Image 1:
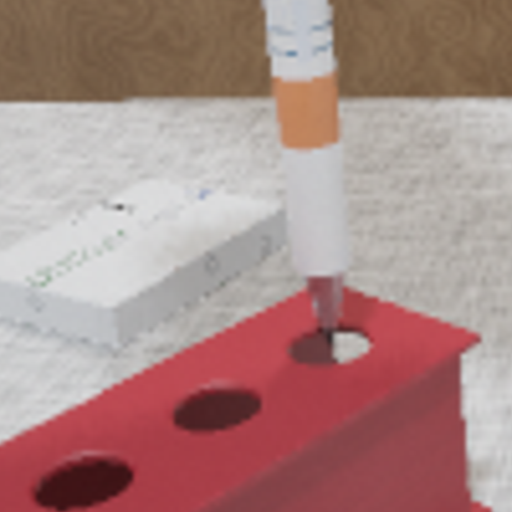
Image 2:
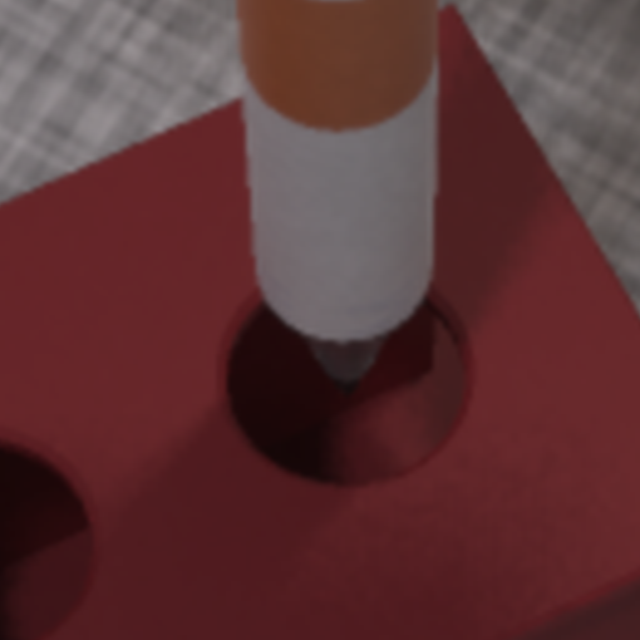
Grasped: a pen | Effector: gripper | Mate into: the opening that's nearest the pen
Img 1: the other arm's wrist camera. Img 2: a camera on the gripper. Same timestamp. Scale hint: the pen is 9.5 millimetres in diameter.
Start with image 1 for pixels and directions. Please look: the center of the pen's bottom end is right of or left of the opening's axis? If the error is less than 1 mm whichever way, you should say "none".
none
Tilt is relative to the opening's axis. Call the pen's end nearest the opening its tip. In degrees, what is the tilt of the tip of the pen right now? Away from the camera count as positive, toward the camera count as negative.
+2°
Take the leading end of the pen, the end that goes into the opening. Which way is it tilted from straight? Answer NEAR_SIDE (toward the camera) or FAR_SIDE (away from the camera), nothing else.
FAR_SIDE
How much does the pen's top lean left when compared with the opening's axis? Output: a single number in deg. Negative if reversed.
-1
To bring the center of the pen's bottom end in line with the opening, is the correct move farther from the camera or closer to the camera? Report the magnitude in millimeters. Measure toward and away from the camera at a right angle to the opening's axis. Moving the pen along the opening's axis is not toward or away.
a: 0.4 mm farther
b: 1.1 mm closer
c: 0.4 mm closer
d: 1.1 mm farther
d
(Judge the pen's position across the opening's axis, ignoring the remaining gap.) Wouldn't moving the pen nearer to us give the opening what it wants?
No
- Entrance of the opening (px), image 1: [328, 343]
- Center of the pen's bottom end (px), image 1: [331, 345]
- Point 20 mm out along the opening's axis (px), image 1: [316, 234]
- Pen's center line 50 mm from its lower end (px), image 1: [302, 61]
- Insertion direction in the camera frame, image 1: [0.05, 0.93, 0.35]
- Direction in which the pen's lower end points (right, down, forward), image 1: [0.04, 0.92, 0.38]
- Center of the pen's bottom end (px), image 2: [347, 387]
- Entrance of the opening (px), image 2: [345, 371]
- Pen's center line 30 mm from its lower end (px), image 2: [340, 121]
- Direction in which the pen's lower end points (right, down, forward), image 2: [0.00, 0.27, 0.96]
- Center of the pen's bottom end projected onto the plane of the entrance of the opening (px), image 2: [347, 389]
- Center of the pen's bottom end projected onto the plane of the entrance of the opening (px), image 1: [331, 345]
